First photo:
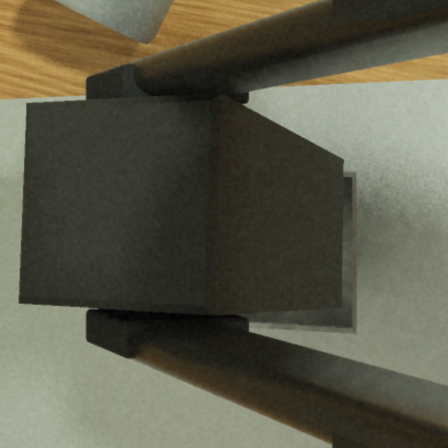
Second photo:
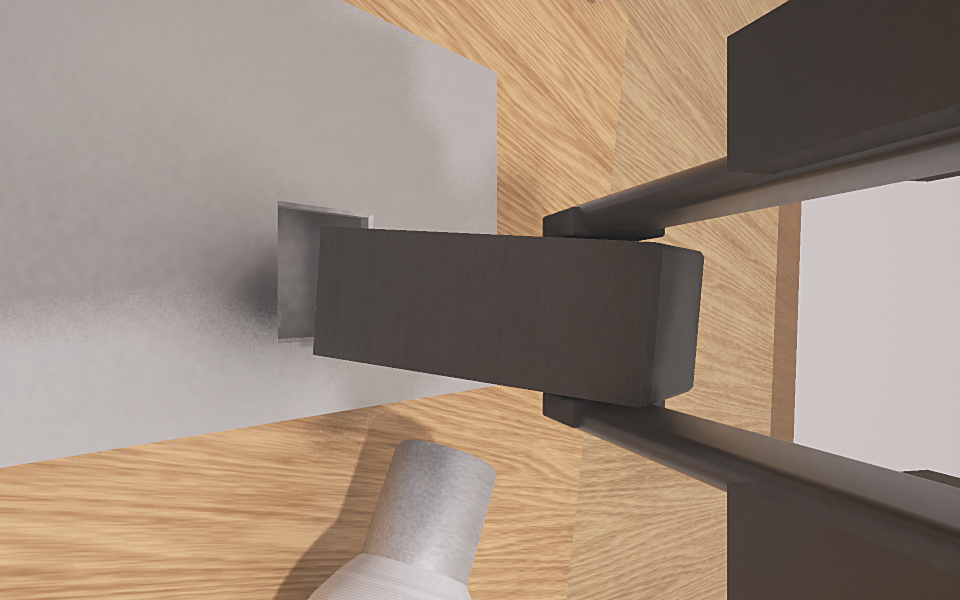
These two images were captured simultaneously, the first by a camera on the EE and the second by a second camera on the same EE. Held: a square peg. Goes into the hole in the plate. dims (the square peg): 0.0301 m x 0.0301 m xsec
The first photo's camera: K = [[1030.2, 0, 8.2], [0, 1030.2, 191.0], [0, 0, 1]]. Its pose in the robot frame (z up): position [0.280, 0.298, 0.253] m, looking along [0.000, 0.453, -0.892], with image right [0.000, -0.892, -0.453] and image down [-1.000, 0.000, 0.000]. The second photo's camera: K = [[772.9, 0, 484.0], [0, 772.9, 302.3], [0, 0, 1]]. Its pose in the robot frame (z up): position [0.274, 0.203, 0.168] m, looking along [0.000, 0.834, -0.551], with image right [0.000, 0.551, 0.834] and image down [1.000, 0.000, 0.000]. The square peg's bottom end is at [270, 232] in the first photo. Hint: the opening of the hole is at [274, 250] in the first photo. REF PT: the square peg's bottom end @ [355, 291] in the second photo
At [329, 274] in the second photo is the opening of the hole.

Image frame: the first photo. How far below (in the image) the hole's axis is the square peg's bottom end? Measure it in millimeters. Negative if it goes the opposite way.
-4
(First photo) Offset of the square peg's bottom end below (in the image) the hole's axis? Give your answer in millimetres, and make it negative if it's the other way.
-4
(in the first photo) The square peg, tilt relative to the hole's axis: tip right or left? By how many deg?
right, 3 degrees
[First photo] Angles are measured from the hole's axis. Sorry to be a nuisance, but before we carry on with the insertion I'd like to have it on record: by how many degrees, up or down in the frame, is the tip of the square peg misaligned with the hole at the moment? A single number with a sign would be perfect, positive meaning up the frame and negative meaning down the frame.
-5°
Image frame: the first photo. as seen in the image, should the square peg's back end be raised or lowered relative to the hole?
it should be lowered.
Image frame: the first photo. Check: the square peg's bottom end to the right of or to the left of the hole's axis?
right
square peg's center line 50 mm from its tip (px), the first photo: [190, 217]
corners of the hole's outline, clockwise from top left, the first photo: [202, 177], [351, 176], [351, 329], [202, 320]
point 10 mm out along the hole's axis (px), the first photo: [264, 253]
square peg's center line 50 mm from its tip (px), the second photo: [532, 309]
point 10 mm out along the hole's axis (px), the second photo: [357, 273]
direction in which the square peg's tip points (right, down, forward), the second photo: [-0.86, -0.09, 0.51]
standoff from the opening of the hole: 10 mm
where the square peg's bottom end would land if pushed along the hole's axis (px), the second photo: [325, 291]
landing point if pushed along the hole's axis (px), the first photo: [281, 230]
